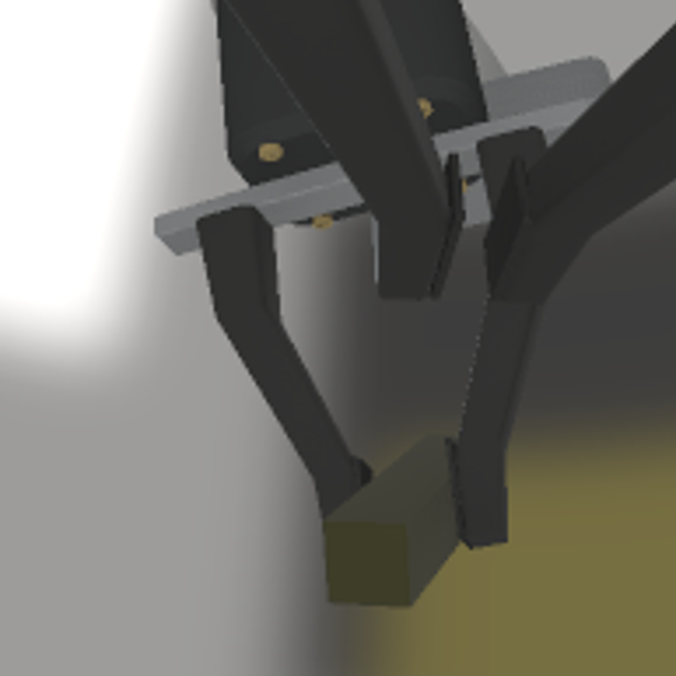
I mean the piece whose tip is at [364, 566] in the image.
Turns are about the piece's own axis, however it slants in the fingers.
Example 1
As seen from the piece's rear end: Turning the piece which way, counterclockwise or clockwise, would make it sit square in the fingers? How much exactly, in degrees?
11 deg clockwise
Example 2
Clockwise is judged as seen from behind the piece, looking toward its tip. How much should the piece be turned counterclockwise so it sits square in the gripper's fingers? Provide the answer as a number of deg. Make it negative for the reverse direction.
-11
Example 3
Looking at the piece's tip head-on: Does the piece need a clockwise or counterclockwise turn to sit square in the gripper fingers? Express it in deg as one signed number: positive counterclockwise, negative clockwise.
11
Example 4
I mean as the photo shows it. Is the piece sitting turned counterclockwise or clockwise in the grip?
clockwise
